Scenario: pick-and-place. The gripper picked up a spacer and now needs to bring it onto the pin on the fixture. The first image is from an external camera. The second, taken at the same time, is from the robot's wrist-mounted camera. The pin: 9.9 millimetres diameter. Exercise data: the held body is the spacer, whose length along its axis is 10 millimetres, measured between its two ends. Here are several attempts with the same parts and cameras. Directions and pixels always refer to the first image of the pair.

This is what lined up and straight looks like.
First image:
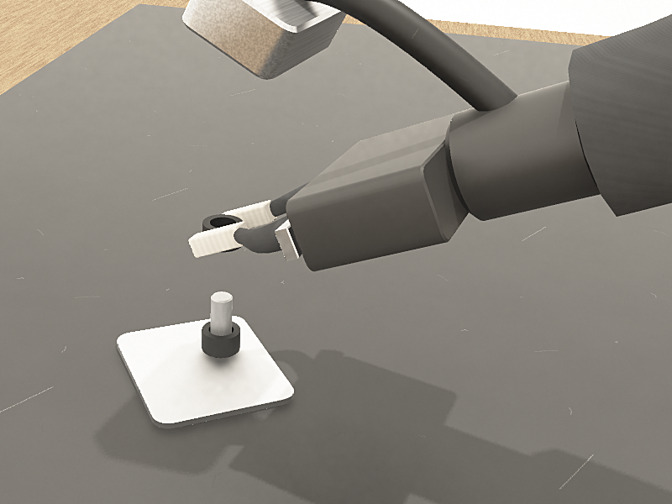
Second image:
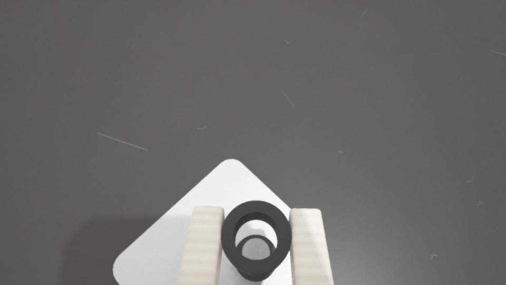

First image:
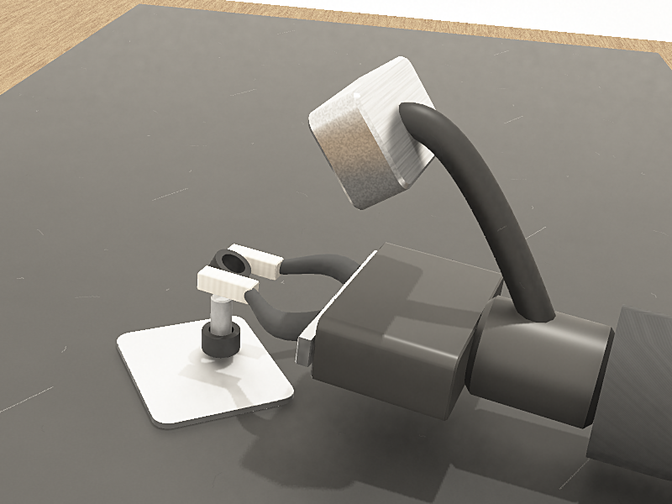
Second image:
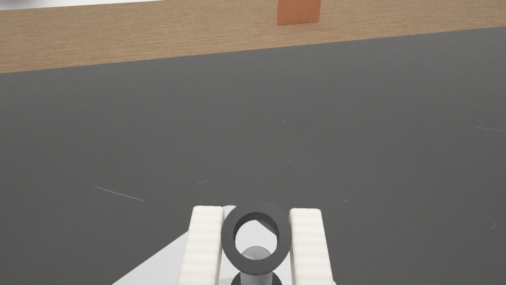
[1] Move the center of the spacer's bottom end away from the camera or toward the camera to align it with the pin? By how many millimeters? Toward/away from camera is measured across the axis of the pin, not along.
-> away, 0.2 mm
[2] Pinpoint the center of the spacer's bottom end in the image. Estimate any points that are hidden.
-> x=223, y=278
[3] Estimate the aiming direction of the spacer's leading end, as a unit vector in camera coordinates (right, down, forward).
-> [-0.51, 0.69, 0.52]

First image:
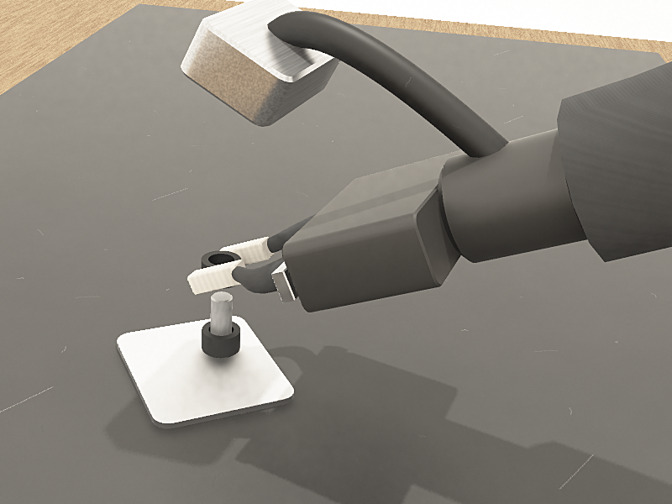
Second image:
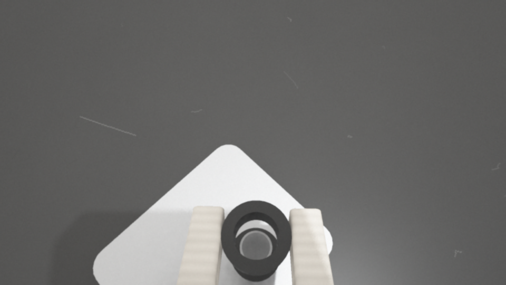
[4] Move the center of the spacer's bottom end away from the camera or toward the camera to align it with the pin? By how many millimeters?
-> toward, 0.3 mm
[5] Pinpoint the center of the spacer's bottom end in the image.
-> x=221, y=279
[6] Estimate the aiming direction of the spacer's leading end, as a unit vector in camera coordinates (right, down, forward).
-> [-0.07, 0.89, 0.44]

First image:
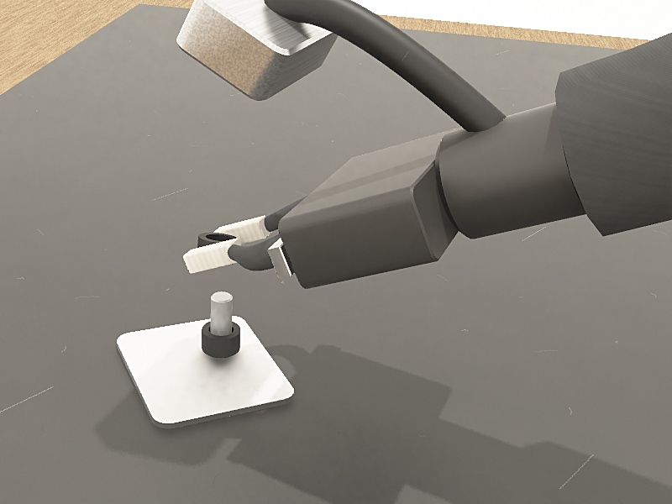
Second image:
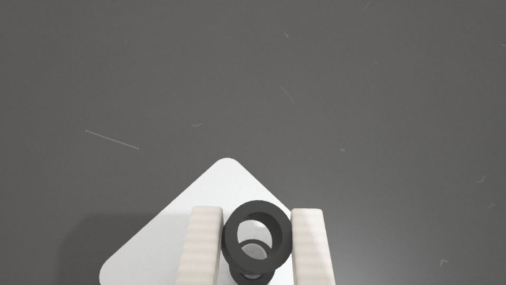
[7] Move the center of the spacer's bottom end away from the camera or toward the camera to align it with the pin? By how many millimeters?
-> toward, 1.4 mm
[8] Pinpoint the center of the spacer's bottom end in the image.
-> x=216, y=259
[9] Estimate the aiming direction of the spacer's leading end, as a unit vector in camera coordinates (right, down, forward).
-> [-0.13, 0.96, 0.25]

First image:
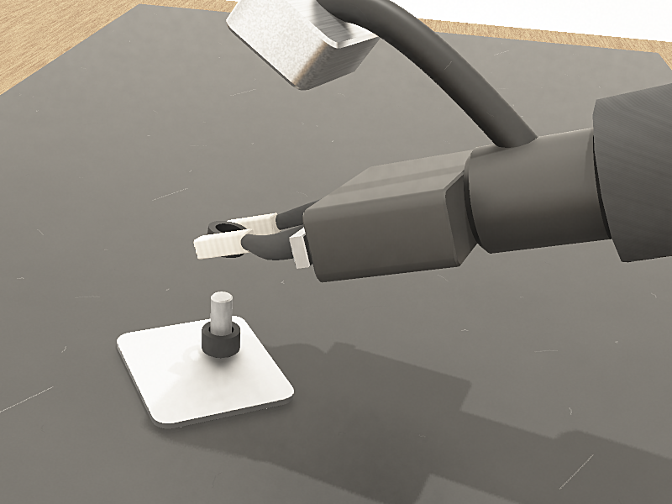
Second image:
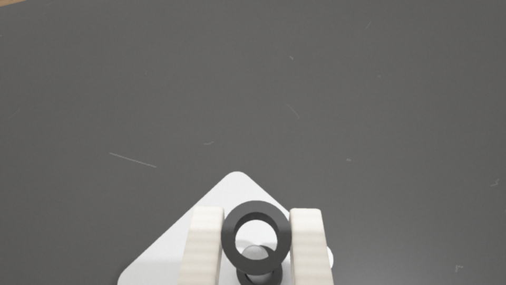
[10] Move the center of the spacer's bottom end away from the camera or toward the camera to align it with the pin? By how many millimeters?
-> toward, 2.8 mm
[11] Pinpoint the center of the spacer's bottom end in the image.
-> x=224, y=249
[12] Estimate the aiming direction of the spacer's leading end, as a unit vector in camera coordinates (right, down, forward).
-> [-0.20, 0.90, 0.38]
